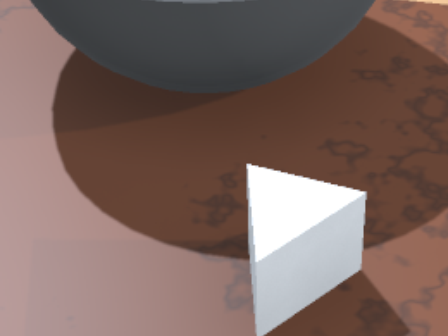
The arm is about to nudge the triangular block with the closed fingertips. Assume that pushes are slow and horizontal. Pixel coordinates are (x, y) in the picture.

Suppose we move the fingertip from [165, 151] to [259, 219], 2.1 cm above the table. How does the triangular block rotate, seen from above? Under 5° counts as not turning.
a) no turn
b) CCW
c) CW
c
